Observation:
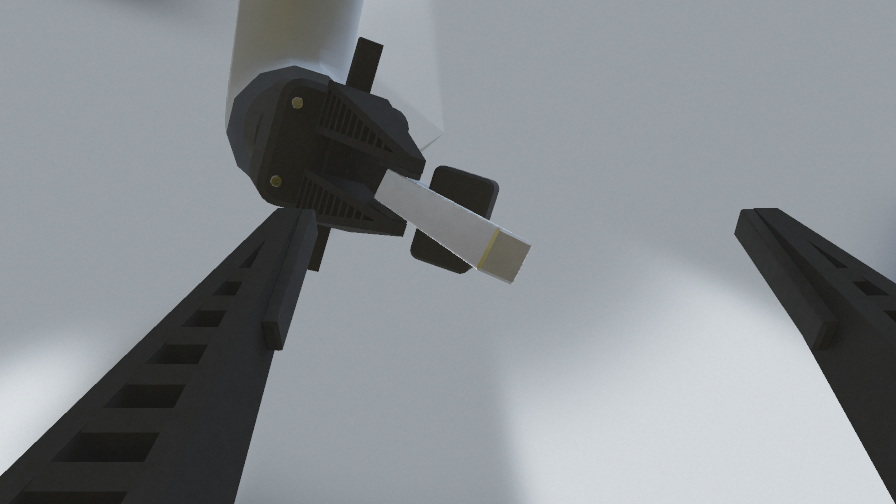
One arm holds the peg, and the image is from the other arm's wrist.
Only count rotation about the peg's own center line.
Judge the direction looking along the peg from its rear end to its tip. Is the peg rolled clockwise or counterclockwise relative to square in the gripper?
counterclockwise
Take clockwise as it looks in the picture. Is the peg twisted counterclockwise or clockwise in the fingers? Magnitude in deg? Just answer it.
9 degrees clockwise
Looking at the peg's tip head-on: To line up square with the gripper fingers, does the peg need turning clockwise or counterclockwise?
counterclockwise
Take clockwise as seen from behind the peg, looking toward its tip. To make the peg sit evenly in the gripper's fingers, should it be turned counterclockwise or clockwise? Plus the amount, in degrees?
9 degrees clockwise
